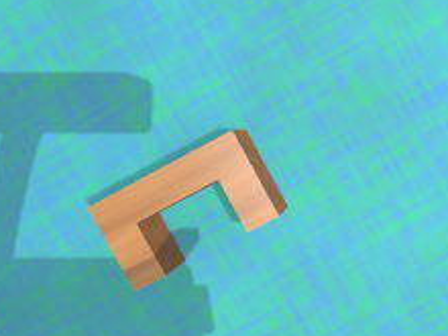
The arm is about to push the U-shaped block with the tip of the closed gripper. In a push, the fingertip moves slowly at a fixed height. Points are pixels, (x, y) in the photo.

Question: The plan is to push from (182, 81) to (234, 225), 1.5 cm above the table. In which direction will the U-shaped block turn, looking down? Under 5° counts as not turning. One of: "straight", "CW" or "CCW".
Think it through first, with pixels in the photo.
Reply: In the photo, it goes mostly down.
The center of mass is at (188, 198).
The push's line passes right of the center of mass.
Pushing down, right of the center of mass, turns it clockwise.
Answer: CW
